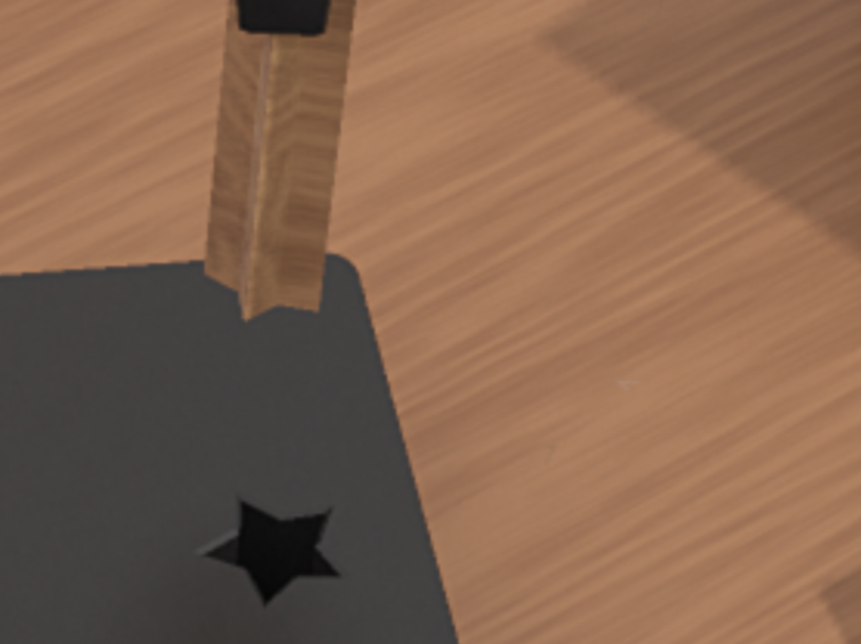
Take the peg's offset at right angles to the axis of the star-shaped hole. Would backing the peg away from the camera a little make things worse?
Yes
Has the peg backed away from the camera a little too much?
Yes
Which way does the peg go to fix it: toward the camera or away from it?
Toward the camera, 20.7 mm.
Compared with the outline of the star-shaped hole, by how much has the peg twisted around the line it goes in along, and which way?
Clockwise, 13°.
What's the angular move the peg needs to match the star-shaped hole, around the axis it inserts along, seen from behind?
13 degrees counterclockwise
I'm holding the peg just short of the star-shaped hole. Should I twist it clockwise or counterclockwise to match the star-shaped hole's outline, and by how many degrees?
Counterclockwise, 13 degrees.
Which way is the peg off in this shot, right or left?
It's off to the left.
